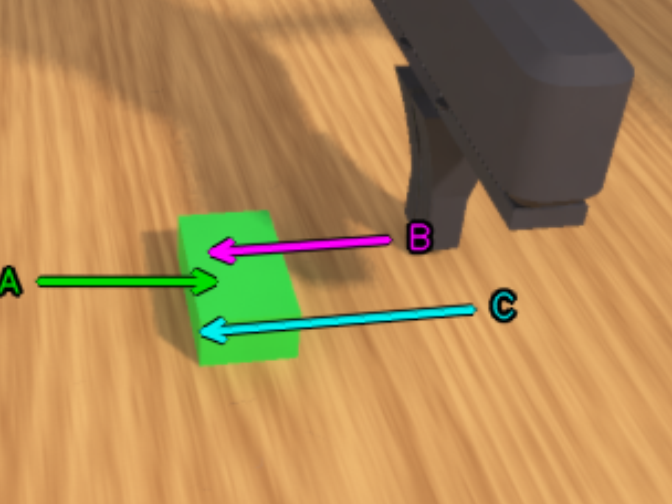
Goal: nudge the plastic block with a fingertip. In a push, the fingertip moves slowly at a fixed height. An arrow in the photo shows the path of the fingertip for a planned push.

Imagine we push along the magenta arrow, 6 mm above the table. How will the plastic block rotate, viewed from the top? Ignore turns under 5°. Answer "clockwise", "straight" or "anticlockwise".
anticlockwise
